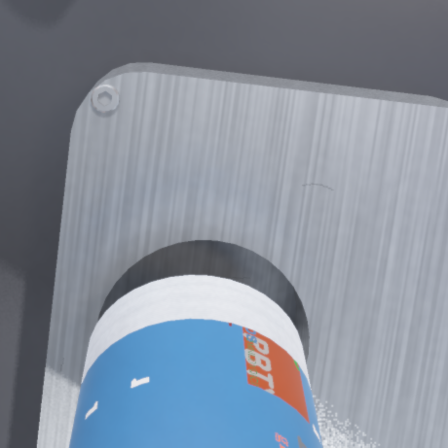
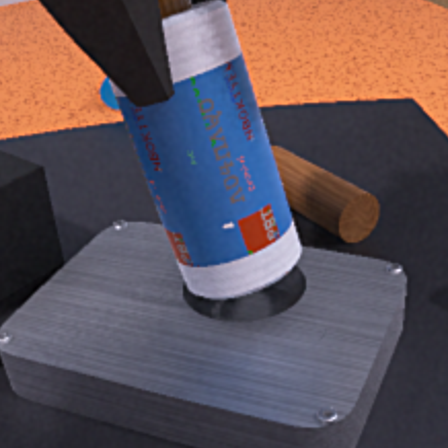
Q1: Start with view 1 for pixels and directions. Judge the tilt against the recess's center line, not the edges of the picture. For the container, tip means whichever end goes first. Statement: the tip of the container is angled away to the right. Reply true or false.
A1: true

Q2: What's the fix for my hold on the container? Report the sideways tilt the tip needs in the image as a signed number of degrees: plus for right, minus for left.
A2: -4°

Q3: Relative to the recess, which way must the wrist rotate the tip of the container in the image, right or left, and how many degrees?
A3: Left, 4 degrees

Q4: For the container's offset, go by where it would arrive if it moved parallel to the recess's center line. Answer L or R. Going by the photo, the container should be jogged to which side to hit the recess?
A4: R

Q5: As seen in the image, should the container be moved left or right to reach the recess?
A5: Right

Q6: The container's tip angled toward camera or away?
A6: toward
